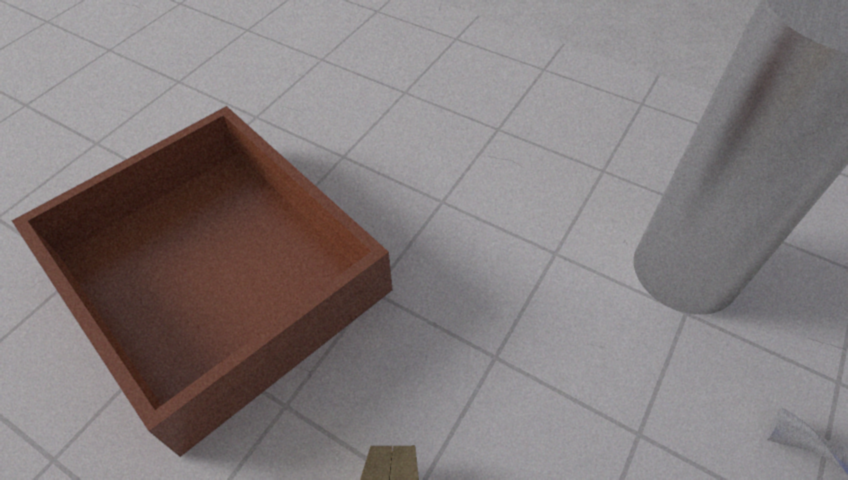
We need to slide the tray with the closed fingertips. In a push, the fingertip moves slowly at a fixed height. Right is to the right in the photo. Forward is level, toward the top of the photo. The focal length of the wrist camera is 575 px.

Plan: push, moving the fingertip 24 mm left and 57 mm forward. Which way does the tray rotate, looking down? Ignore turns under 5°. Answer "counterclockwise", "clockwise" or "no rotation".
counterclockwise

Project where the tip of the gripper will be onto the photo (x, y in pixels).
(328, 293)

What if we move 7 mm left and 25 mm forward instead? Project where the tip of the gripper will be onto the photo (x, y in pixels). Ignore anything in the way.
(373, 383)

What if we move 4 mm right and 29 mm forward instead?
(409, 371)

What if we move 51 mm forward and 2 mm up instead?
(397, 305)

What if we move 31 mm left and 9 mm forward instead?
(291, 432)
